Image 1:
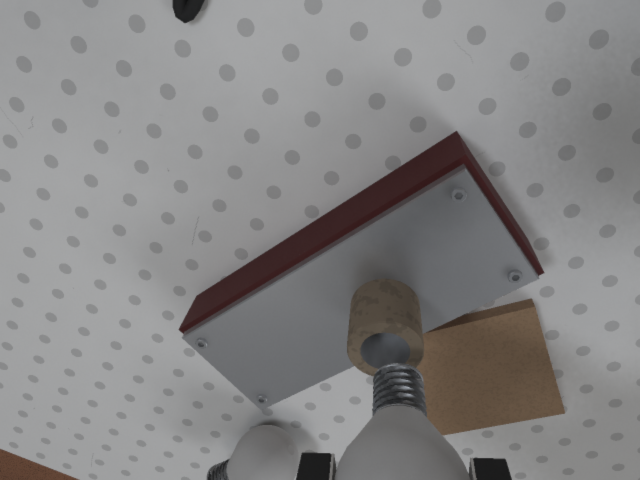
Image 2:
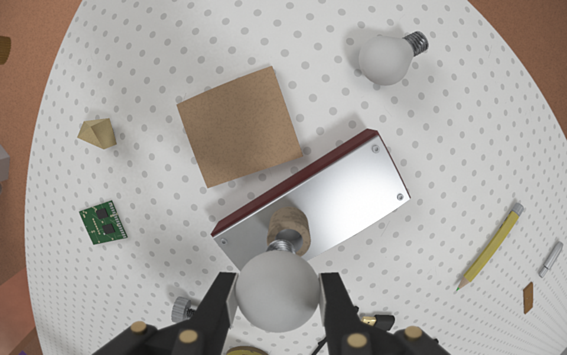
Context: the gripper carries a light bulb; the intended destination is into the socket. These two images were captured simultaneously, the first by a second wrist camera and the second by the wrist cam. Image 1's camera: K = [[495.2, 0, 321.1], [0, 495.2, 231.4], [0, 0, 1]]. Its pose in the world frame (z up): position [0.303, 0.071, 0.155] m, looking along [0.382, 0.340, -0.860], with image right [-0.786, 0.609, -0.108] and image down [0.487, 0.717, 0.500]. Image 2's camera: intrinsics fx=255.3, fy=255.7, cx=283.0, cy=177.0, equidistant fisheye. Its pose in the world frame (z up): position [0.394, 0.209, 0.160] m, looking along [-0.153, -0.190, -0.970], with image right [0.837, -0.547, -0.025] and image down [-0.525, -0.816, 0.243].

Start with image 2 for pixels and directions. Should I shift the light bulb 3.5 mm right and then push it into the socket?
Not yet. Tilt the light bulb's tail end 3° farther from the camera, pivoting on its leading end. Then make that move, and guide it straight in.
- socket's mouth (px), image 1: (385, 351)
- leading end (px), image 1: (398, 378)
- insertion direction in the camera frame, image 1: [0.11, -0.50, 0.86]
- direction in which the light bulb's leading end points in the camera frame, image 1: [0.10, -0.55, 0.83]
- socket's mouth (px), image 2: (288, 241)
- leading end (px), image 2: (281, 252)
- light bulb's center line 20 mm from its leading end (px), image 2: (279, 274)
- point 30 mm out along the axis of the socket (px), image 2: (288, 276)
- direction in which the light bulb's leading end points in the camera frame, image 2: [0.03, -0.18, 0.98]
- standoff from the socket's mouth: 10.4 mm
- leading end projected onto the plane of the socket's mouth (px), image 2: (281, 241)
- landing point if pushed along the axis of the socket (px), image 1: (397, 351)
